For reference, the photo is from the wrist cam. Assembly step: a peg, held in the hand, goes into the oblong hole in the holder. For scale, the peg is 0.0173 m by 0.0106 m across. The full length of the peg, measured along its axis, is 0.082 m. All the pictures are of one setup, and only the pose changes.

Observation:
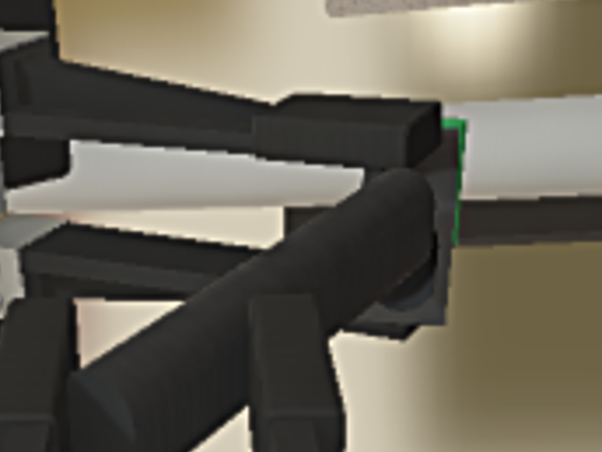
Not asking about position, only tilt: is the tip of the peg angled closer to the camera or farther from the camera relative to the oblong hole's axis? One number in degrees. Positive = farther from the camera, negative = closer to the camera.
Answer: -1
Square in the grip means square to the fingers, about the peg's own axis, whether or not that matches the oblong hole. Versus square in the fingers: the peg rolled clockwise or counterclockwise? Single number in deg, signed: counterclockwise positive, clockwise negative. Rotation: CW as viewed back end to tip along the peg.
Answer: 0
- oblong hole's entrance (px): x=402, y=262
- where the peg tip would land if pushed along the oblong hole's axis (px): x=405, y=203

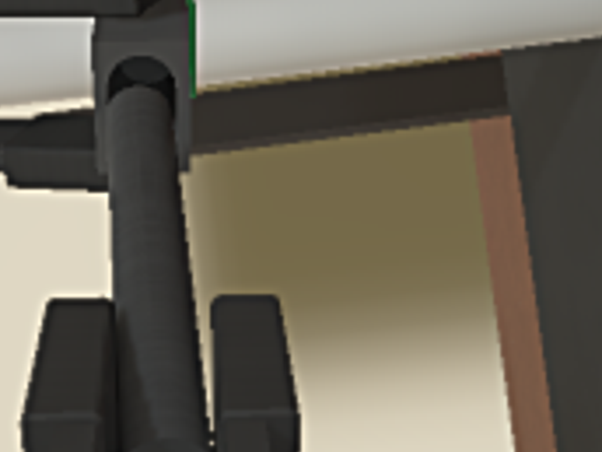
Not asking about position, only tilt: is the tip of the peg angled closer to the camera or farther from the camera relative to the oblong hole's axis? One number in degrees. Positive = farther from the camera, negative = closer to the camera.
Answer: -8
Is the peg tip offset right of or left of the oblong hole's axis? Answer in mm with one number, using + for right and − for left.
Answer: 0.2
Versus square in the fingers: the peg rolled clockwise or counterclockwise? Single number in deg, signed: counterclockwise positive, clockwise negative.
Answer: 6
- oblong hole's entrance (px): x=142, y=109
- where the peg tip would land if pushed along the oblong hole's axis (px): x=142, y=119

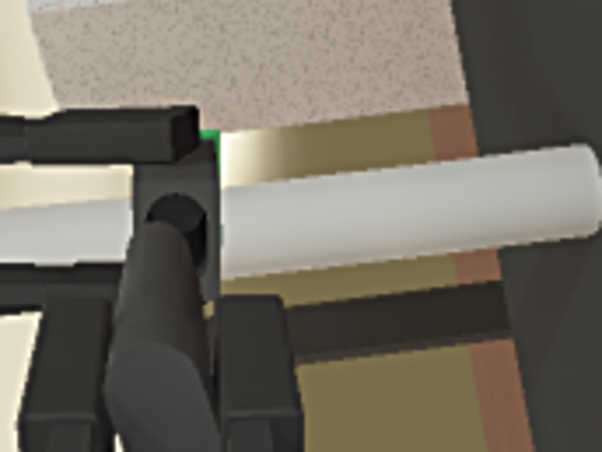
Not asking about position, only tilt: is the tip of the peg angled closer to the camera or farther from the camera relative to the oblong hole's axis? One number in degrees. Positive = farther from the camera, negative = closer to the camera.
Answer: 5
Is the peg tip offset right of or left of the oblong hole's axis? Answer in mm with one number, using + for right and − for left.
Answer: -2.1
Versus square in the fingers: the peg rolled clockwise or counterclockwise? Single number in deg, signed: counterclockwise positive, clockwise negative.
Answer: 18
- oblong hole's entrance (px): x=176, y=242
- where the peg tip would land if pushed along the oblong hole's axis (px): x=165, y=244
